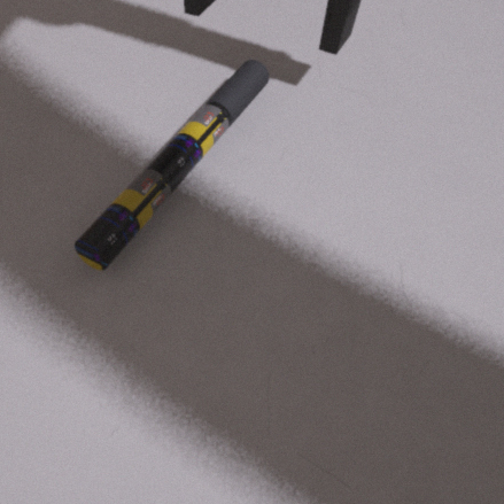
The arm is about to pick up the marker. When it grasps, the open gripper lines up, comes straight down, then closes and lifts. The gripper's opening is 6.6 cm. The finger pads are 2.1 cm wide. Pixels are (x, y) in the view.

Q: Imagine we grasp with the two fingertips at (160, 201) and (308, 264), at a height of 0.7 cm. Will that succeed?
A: No.
